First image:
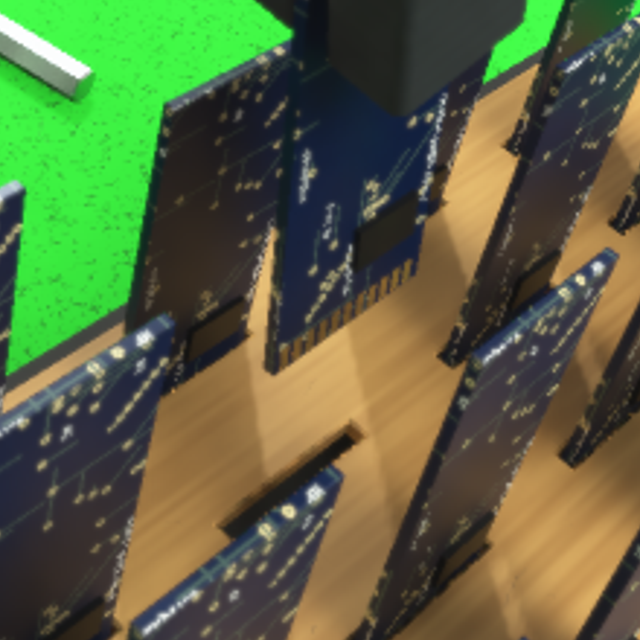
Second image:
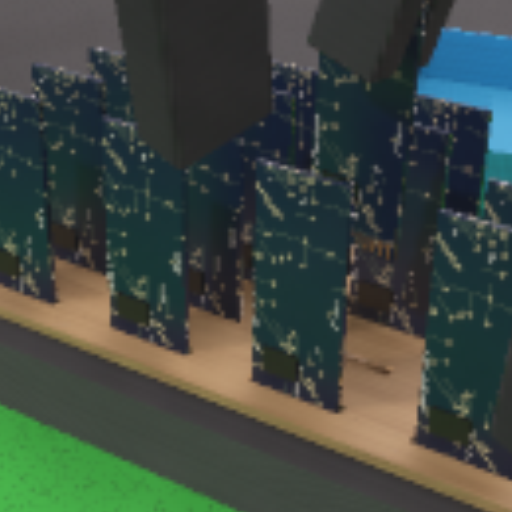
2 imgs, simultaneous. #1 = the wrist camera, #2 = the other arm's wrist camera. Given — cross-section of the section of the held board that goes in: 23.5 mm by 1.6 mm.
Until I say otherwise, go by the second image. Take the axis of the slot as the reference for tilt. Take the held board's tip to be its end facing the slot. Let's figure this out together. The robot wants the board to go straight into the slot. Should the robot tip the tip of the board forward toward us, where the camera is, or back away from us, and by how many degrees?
Forward toward us, 6.8 degrees.
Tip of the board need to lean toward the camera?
Yes
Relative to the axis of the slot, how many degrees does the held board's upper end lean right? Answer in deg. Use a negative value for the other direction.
+1.4
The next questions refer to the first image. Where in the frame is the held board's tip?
(342, 321)
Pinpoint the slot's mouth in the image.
(293, 477)
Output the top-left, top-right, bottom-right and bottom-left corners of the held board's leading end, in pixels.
(263, 369), (405, 268), (415, 275), (273, 378)
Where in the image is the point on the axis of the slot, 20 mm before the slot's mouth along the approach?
(325, 377)
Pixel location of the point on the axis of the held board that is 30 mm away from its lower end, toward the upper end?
(368, 124)
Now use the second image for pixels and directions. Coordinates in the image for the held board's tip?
(351, 243)
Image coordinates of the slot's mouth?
(344, 356)
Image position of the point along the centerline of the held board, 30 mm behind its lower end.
(362, 122)
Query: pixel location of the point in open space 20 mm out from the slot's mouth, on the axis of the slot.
(349, 282)
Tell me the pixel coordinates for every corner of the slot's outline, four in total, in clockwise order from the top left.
(299, 343), (305, 339), (392, 369), (386, 374)
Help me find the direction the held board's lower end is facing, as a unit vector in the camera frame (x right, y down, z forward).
[-0.06, 0.81, 0.59]
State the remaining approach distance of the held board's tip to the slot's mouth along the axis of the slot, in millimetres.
30 mm
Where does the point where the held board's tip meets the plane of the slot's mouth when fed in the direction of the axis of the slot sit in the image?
(344, 356)
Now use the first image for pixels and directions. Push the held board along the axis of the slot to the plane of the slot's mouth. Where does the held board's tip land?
(293, 475)
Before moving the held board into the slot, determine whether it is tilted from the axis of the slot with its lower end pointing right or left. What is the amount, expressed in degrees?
right, 6.7°
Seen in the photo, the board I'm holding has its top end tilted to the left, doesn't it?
Yes
